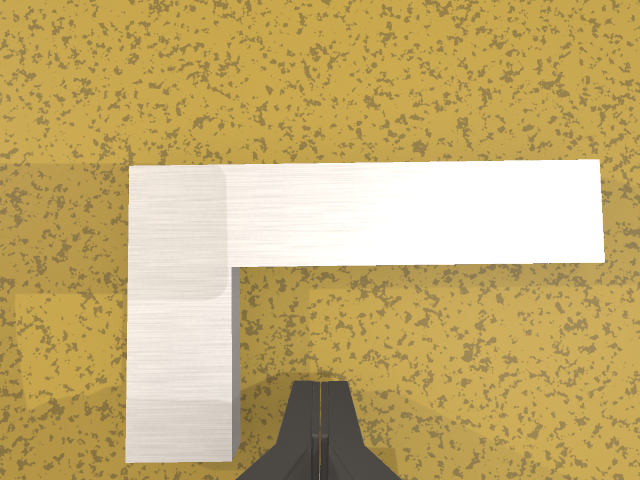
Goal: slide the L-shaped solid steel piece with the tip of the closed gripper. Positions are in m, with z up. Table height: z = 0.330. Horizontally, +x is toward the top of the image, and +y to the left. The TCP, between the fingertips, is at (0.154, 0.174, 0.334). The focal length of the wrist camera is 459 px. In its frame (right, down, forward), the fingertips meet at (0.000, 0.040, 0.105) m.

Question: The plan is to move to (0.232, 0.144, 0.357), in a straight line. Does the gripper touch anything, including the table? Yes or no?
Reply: No

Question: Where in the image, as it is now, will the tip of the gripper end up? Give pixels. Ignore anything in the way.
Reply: (475, 30)

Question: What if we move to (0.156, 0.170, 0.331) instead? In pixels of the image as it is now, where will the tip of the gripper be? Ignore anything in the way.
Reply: (336, 399)

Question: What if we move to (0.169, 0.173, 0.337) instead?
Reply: (323, 352)
